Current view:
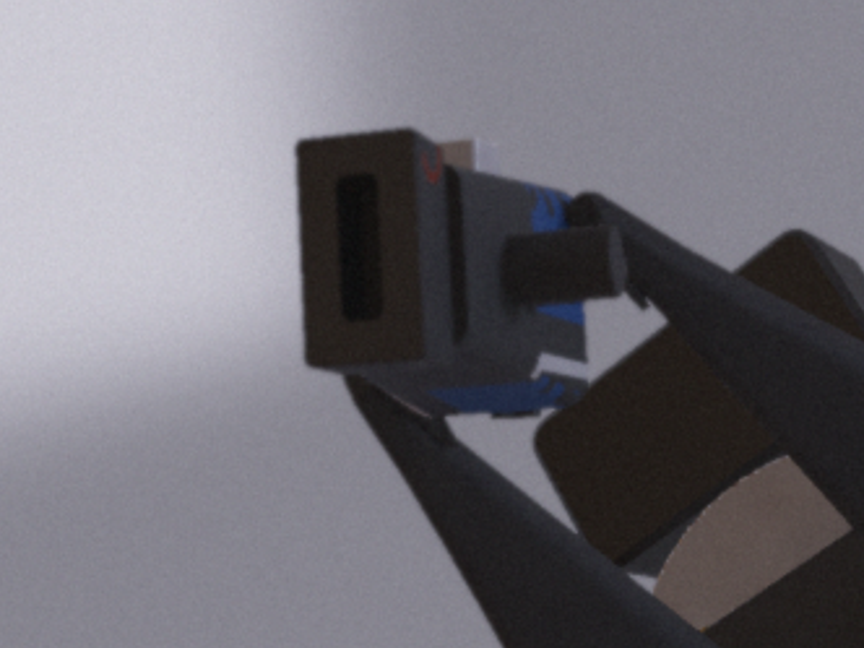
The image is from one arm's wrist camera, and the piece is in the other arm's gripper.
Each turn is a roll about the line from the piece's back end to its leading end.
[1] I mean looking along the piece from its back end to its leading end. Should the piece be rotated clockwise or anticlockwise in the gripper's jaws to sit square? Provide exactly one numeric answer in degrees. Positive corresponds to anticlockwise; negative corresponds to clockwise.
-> -31.0
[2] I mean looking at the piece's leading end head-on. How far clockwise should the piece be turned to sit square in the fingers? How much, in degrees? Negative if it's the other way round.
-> -31.0
